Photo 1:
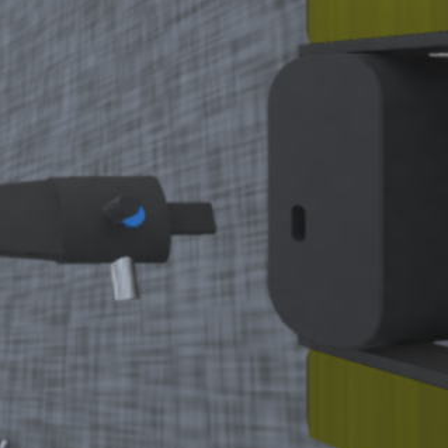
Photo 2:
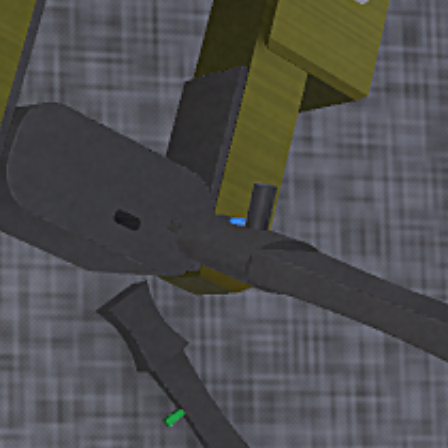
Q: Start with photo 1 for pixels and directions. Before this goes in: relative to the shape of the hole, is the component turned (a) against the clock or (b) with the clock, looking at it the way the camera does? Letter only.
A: a

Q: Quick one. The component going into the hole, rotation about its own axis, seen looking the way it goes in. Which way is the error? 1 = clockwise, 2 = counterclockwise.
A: 2

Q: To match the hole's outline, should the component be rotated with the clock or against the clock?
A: with

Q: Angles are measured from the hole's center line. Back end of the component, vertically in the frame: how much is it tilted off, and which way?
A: 2°, up

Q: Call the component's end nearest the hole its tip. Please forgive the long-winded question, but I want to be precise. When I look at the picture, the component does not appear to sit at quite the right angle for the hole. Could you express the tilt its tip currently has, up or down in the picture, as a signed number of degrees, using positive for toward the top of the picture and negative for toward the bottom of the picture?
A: -2°

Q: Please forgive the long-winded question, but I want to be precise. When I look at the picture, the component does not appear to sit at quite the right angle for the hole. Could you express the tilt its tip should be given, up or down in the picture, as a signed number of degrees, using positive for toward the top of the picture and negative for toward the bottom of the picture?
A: +2°

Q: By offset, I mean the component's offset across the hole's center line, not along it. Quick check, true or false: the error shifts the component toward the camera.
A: False

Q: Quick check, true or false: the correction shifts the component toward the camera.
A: True

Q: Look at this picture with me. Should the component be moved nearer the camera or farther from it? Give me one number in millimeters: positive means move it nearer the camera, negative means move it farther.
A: +1 mm

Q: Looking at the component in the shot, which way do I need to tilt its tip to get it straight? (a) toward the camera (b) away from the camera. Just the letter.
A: b

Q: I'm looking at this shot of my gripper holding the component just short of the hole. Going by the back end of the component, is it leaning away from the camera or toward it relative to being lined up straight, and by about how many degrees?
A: Away from the camera, 14°

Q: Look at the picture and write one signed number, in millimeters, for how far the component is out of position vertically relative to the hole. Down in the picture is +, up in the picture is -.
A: -1 mm
